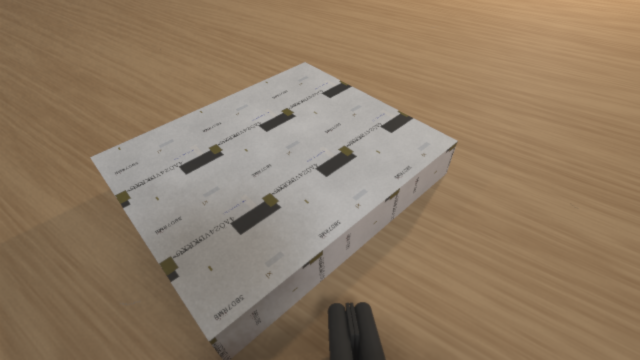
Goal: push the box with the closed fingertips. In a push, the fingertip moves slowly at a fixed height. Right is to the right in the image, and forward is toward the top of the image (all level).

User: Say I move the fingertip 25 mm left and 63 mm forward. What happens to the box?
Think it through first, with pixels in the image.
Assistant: The push goes from [349, 322] to [295, 203].
In the image, it goes mostly up.
The center of mass is at [277, 165]. Projected to the push's height, it's at [278, 169].
The push's line passes through the center of mass.
Pushing up, through the center of mass, slides it with almost no turn.
Answer: It slides along with almost no turn.

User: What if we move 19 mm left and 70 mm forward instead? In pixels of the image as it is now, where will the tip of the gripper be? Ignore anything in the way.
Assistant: [307, 192]

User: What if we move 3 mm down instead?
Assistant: [349, 325]

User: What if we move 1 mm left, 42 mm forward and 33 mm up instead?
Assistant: [343, 189]

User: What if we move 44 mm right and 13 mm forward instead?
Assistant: [451, 290]

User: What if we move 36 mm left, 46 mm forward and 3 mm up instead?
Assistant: [271, 226]
